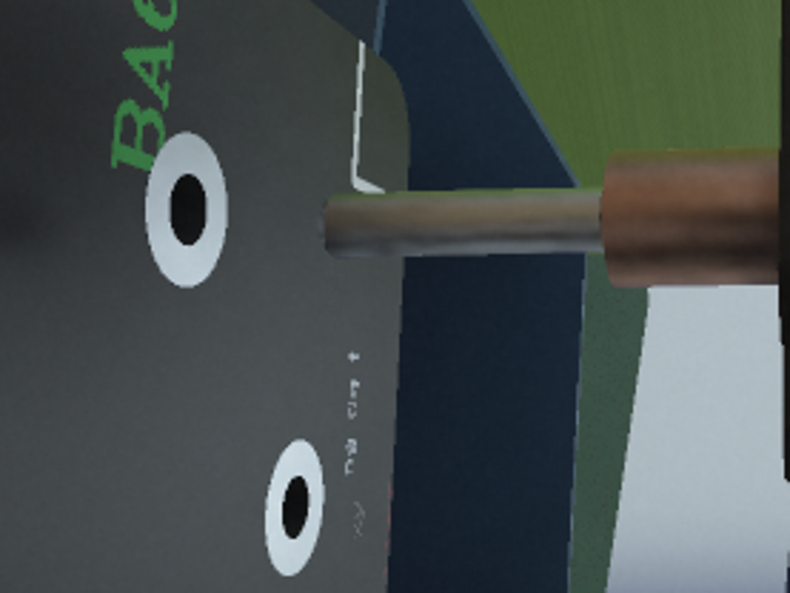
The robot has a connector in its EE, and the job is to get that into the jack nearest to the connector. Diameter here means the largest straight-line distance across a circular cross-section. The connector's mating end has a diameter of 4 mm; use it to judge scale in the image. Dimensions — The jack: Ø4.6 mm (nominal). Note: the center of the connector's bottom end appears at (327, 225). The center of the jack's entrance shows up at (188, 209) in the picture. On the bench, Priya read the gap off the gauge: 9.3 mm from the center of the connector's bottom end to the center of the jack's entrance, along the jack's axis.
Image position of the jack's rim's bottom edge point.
(188, 245)

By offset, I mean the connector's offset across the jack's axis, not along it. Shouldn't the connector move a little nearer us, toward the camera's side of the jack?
No

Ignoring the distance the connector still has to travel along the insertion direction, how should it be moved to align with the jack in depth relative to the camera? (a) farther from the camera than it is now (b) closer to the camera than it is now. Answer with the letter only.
a

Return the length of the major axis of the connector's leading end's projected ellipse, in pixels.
45

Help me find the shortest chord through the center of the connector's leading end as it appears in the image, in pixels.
19

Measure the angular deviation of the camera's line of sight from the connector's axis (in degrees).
66.8

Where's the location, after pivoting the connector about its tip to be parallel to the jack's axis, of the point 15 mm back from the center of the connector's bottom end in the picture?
(567, 219)

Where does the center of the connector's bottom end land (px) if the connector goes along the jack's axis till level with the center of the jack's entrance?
(180, 229)

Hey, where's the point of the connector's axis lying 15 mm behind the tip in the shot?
(567, 220)
